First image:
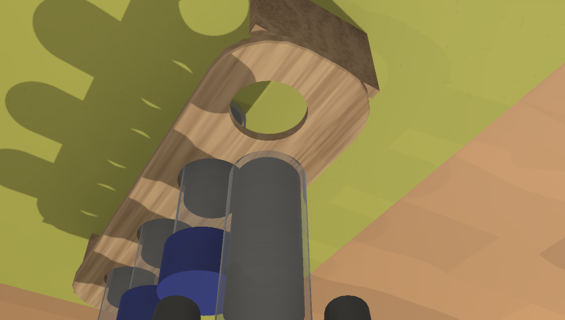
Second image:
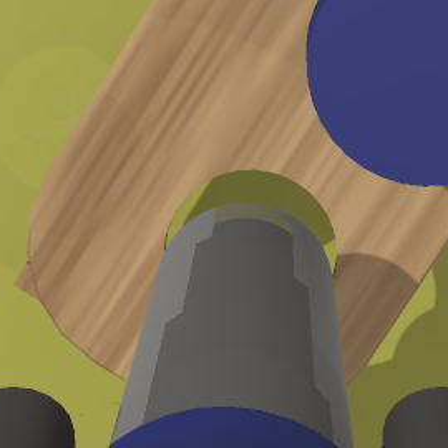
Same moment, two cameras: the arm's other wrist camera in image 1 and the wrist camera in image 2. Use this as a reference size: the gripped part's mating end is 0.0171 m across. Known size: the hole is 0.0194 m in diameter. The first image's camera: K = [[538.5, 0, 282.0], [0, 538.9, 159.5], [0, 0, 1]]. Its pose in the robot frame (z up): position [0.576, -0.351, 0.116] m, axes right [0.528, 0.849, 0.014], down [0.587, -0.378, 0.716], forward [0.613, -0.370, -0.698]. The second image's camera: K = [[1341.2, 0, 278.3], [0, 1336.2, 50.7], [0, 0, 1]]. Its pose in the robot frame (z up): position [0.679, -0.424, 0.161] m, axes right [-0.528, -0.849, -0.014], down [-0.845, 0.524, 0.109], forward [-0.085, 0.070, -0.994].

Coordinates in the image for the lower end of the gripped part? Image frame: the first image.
[267, 175]
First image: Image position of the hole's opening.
[268, 112]
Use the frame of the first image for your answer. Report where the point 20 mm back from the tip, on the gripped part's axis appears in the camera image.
[265, 247]
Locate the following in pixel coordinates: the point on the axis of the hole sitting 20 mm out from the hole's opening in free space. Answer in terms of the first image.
[268, 171]
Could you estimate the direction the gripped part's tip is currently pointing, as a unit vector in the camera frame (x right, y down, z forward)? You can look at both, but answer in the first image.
[0.00, -0.68, 0.73]
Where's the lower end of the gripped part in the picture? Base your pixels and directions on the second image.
[245, 284]
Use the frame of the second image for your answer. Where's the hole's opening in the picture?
[250, 254]
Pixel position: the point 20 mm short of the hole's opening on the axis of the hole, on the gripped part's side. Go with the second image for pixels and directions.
[243, 308]
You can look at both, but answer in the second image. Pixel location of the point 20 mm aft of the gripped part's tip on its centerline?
[239, 365]
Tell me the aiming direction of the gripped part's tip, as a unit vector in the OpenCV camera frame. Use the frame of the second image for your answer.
[0.00, -0.16, 0.99]
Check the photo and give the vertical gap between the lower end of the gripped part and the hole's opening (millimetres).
19.3
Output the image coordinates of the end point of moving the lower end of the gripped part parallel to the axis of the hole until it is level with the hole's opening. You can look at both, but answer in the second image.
[251, 236]
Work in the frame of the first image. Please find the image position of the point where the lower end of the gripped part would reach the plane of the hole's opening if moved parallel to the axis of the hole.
[268, 118]
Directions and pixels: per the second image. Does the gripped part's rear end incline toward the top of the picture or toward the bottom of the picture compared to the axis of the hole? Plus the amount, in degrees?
3° down
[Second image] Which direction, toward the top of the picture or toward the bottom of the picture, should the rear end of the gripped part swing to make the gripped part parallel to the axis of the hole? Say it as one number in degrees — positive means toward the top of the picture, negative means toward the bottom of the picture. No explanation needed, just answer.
3
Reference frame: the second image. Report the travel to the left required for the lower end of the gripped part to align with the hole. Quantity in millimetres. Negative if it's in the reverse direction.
0.1
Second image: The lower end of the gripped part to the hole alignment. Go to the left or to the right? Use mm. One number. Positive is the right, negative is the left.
-0.1
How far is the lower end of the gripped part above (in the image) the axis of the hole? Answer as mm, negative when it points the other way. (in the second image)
2.2
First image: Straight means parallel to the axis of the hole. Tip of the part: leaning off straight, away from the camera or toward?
Away
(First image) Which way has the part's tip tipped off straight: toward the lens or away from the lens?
Away from the lens, by 3°.
